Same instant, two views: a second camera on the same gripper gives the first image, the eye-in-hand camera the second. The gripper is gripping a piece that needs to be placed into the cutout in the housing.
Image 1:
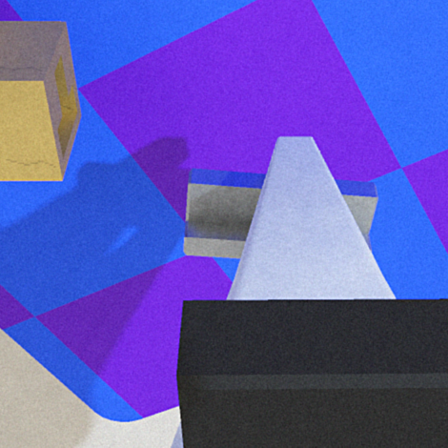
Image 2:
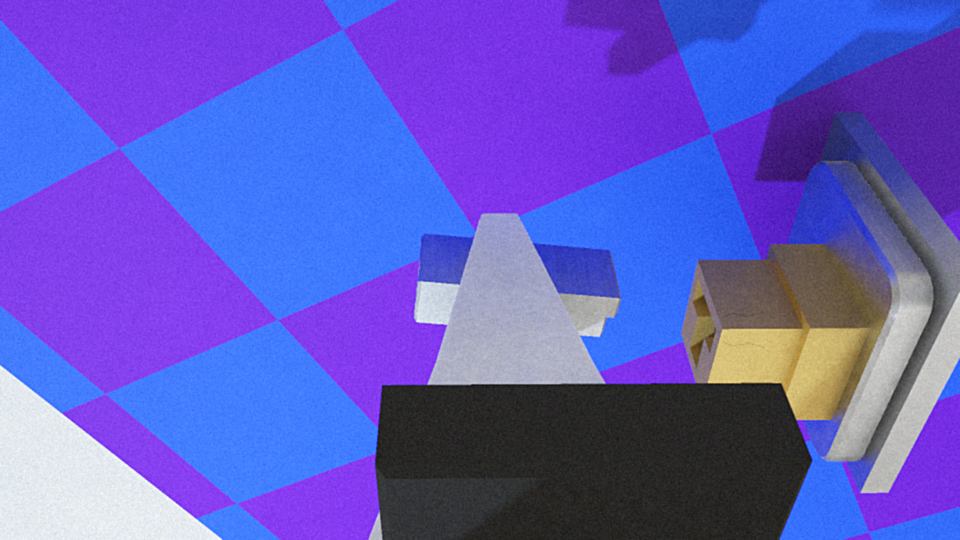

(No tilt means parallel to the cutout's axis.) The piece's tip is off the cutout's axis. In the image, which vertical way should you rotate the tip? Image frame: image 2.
Up
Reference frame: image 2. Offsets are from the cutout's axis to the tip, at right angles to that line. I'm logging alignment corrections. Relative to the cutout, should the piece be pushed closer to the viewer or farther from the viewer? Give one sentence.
It should be pushed farther from the viewer.
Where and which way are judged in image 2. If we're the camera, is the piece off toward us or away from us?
toward us
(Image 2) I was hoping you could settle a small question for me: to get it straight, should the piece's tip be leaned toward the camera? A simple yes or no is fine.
Yes
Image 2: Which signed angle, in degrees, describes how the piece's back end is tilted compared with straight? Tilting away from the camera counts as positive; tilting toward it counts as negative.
-4°
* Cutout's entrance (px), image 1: [64, 100]
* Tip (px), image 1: [186, 203]
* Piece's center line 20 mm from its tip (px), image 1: [309, 212]
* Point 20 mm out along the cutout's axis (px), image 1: [191, 100]
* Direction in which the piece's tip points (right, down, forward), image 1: [-0.99, -0.08, -0.10]
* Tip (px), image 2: [608, 301]
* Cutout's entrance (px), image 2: [699, 331]
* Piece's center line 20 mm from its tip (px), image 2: [483, 291]
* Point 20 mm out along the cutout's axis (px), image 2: [587, 331]
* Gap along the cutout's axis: 0.0190 m
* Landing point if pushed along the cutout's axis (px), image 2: [727, 301]
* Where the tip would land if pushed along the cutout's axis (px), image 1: [68, 204]
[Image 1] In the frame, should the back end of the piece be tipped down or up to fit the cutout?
up
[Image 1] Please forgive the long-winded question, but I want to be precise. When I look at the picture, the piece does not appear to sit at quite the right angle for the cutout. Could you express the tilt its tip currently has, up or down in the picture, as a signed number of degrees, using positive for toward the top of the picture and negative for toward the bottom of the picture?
+5°
